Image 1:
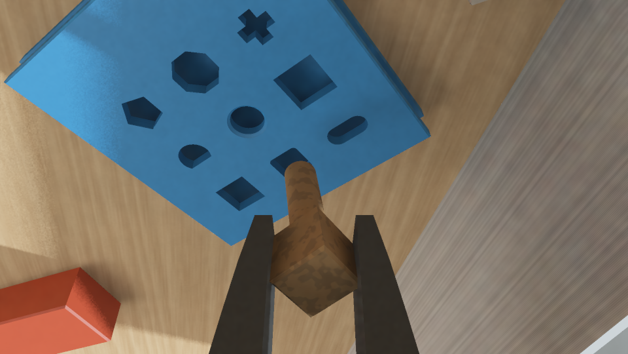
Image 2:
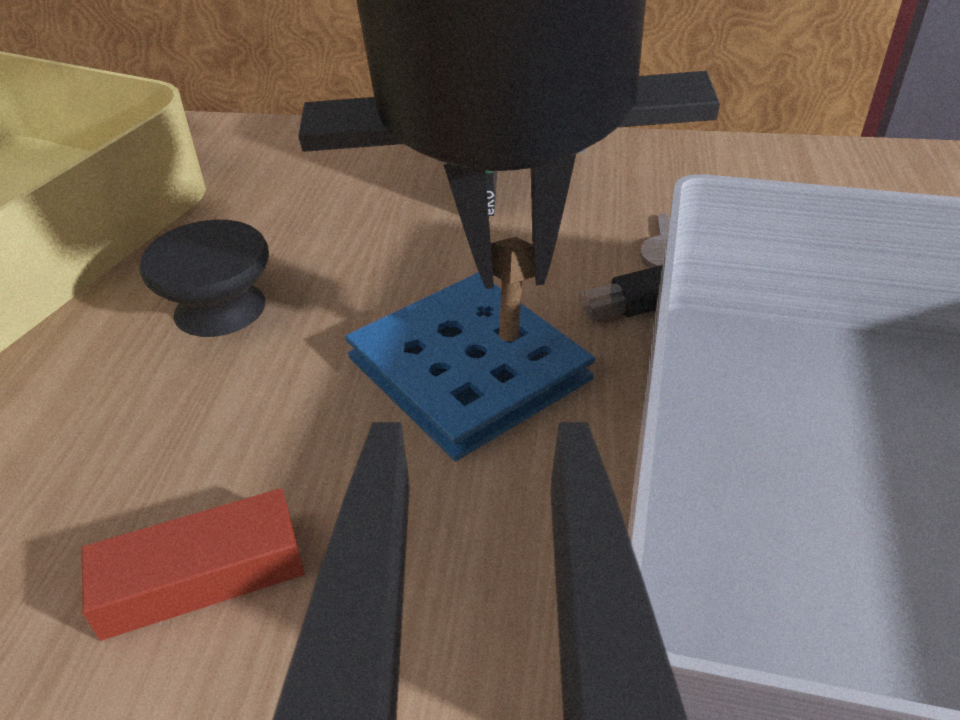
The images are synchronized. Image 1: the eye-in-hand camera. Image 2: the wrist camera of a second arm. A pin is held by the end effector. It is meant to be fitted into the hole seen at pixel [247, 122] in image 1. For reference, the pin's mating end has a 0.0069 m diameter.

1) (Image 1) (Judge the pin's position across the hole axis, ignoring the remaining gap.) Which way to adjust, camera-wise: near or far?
Near.

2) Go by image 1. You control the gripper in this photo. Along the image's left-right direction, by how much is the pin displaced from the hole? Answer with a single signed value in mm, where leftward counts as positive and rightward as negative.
-12.0 mm

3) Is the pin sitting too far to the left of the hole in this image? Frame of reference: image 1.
No

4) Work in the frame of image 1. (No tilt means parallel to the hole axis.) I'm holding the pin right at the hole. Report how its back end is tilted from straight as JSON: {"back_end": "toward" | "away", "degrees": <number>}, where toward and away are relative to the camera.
{"back_end": "toward", "degrees": 12.2}

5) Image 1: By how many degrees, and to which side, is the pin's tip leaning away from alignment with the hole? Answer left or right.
2.5 degrees, left

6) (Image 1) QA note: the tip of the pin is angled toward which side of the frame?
Left
